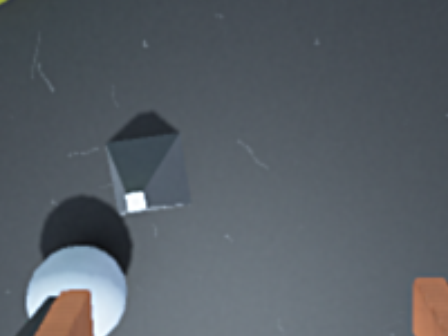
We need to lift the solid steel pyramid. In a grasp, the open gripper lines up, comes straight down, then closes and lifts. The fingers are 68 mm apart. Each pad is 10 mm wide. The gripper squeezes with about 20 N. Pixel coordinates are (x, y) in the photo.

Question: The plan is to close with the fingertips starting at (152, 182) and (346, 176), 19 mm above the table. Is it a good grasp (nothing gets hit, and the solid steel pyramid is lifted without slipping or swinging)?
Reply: No.
